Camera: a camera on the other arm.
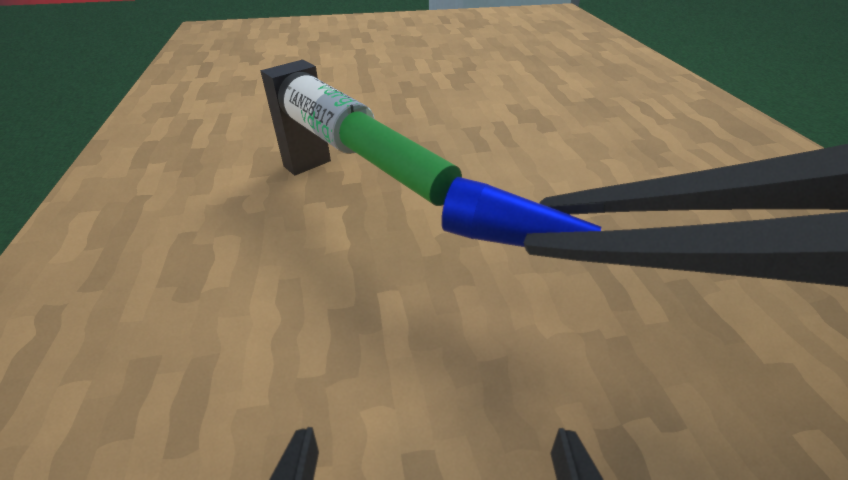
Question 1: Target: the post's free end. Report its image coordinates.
(446, 186)
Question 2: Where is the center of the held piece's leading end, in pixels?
(451, 204)
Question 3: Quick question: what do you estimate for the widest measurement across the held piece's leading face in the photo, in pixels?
56 px
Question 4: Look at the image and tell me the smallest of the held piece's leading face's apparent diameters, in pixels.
14 px
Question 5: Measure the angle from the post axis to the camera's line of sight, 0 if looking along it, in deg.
54°
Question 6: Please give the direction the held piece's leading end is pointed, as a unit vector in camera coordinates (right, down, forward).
[-0.92, -0.27, 0.30]
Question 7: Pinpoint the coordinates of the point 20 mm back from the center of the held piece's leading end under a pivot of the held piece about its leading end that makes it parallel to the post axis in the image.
(487, 227)
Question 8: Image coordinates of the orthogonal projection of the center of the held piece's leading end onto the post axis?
(454, 191)
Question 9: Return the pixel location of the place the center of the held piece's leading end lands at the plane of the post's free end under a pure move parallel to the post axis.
(443, 198)
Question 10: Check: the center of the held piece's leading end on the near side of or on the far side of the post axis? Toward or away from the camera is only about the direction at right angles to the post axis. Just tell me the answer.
far side
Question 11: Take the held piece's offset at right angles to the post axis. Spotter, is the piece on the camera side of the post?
No
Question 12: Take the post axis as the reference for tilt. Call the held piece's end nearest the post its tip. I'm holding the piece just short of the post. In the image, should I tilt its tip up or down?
Up
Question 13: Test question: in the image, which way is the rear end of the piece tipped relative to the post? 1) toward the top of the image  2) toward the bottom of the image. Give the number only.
1
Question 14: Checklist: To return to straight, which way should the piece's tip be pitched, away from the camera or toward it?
The tip should be pitched 18° away from the camera.
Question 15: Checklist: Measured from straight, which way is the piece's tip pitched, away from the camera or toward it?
The tip is pitched 18° toward the camera.
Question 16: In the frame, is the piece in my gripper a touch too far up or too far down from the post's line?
down
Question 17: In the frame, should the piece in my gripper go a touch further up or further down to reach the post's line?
up
